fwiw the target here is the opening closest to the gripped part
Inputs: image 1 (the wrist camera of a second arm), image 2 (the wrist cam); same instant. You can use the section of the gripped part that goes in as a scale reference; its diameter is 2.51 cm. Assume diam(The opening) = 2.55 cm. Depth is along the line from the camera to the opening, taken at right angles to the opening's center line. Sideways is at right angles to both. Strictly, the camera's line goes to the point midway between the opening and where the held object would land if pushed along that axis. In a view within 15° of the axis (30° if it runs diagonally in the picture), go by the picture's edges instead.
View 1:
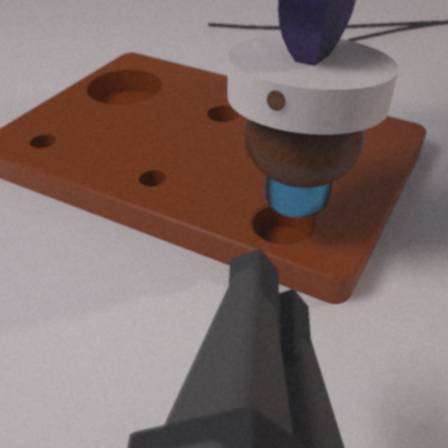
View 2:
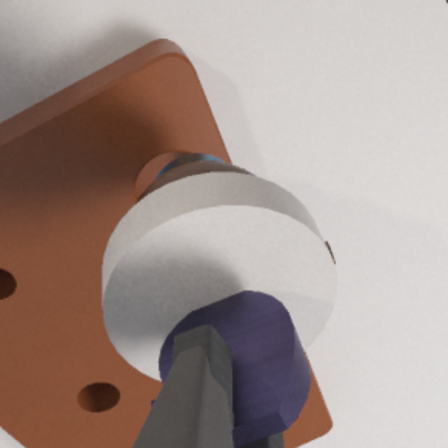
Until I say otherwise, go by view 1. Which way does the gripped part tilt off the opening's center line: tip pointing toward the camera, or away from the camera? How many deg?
toward, 7 degrees
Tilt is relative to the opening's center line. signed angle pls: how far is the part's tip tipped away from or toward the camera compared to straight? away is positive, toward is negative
-7°
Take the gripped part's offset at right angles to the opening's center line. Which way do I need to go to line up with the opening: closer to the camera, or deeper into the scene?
Deeper into the scene.
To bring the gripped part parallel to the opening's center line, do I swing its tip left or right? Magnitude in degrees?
right, 1 degree
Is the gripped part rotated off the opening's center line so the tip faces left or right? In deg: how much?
left, 1 degree
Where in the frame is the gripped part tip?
(296, 200)
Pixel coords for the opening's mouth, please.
(282, 222)
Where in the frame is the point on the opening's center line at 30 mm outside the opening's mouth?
(286, 161)
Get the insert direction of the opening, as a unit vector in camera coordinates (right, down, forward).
[-0.02, 0.67, 0.74]
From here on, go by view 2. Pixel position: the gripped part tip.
(194, 191)
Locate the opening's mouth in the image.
(175, 192)
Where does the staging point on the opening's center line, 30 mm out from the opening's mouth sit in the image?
(195, 241)
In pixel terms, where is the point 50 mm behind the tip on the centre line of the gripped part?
(221, 305)
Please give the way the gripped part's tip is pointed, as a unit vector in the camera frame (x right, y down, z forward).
[-0.15, -0.73, 0.66]
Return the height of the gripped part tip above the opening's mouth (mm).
18.1 mm
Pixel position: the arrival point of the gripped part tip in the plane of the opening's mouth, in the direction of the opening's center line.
(182, 164)
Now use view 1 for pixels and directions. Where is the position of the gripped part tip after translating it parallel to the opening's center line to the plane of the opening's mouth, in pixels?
(293, 235)
